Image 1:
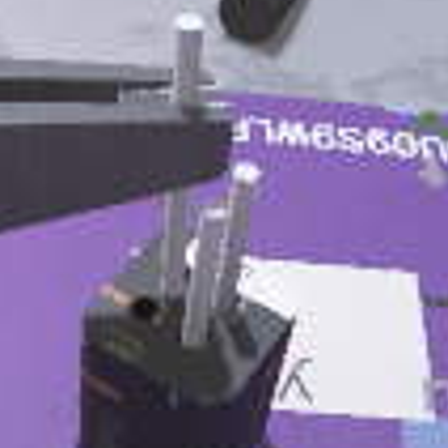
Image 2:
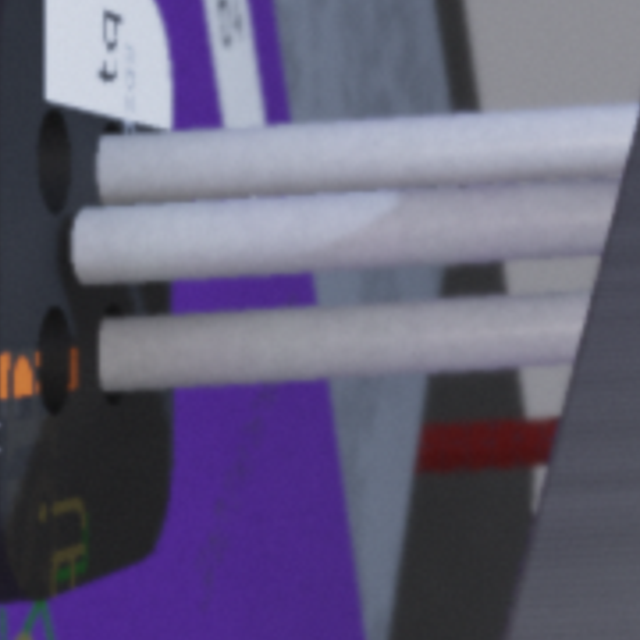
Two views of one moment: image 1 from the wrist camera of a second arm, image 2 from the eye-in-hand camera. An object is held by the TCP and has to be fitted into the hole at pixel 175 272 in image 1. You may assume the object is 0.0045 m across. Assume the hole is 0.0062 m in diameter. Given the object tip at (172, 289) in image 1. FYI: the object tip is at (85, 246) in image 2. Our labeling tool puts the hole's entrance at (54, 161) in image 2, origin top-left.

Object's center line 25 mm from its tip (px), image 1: (179, 195)
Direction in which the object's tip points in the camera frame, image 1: [0.07, 0.68, 0.73]
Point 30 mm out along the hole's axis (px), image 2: (566, 130)
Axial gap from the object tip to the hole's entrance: 0.0011 m
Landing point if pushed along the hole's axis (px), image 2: (66, 247)
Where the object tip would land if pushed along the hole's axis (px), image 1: (171, 292)
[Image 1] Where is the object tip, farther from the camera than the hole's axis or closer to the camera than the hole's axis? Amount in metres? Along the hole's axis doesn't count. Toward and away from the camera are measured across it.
0.0054 m closer
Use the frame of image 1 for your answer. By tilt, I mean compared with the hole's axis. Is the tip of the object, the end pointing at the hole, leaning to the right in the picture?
Yes
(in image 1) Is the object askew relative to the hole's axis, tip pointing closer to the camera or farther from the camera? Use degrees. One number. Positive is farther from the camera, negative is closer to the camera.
-1
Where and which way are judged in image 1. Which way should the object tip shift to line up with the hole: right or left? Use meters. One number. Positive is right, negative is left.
+0.0002
